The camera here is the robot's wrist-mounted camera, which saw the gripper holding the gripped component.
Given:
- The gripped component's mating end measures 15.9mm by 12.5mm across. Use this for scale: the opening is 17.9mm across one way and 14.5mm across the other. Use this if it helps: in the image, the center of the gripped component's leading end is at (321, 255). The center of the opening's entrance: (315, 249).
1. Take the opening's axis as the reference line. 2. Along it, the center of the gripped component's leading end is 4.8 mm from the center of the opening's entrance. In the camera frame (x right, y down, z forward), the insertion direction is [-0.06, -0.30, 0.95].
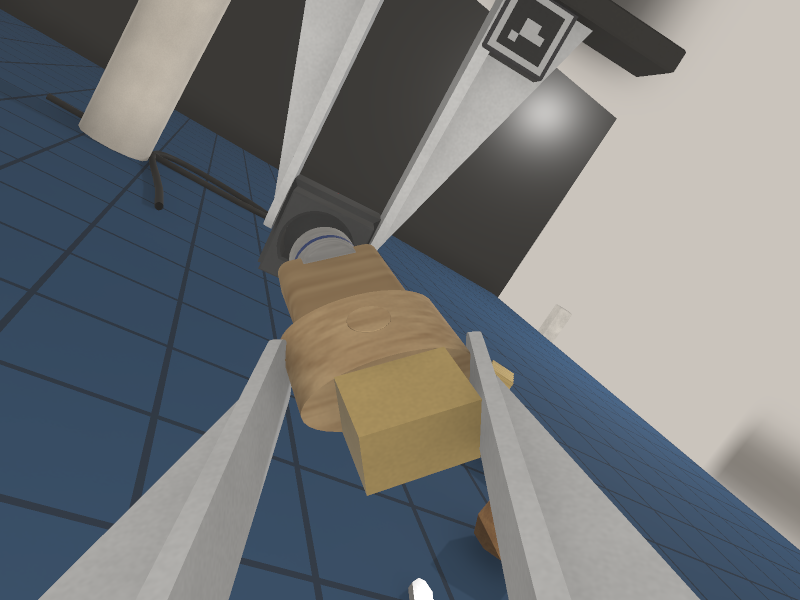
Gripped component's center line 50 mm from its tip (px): (388, 382)
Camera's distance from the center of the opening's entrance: 14.5 cm
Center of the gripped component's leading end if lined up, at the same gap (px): (314, 253)
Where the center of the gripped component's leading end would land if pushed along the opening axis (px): (322, 251)
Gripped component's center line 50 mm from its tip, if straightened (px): (300, 325)

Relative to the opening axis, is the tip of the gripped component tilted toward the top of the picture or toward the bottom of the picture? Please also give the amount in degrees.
Up, 14°

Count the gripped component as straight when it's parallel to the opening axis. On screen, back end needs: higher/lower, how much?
Higher, 14°

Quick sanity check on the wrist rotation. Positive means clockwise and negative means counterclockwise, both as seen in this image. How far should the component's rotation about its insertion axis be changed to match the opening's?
34°

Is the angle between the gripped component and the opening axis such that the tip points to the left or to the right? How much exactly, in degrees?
Left, 16°

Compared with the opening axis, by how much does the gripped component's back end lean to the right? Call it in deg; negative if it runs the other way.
16

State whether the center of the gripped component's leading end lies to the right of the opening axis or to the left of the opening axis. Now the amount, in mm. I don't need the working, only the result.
Right, 2 mm

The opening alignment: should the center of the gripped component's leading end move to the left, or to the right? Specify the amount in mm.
Left, 2 mm

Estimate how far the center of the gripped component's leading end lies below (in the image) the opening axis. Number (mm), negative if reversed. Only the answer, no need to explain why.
1
